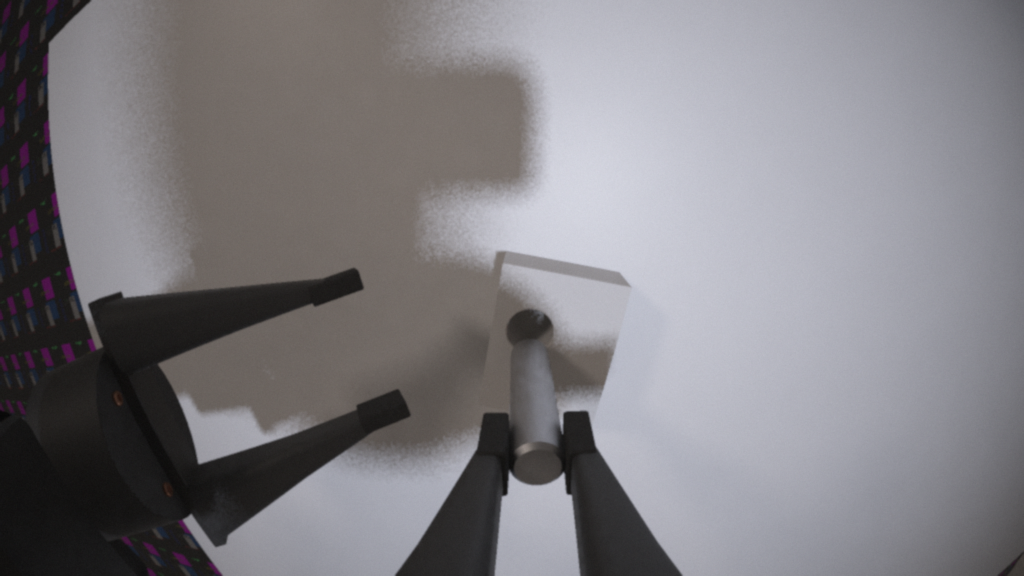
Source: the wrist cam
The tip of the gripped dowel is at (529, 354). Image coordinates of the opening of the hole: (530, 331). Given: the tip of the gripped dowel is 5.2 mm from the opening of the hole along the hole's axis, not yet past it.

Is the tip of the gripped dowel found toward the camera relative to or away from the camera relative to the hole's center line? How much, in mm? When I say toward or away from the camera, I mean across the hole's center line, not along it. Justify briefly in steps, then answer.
Leading end at (529, 354), hole at (530, 331)
Gap along the axis ≈ 5.2 mm
Pushed straight in, it lands at (529, 348)
Its miss has a component of 16.9 px away from the camera
Scale that way ≈ 2.5 px/mm
Offset = 16.9 / 2.5 = 6.8 mm
Answer: Away, 6.8 mm
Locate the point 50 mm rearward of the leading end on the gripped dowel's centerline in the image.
(535, 435)
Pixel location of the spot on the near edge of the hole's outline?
(530, 309)
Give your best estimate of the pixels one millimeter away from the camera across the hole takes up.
2.5
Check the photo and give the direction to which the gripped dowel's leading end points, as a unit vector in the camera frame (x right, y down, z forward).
[0.01, -0.27, 0.96]
